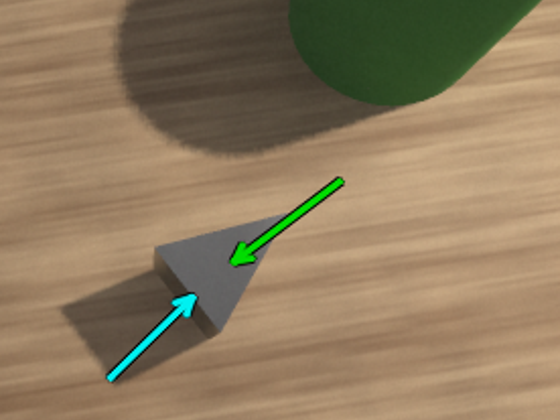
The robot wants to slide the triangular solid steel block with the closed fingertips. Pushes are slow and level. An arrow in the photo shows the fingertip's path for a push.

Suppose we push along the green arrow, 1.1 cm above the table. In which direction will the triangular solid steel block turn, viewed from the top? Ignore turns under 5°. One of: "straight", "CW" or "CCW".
straight
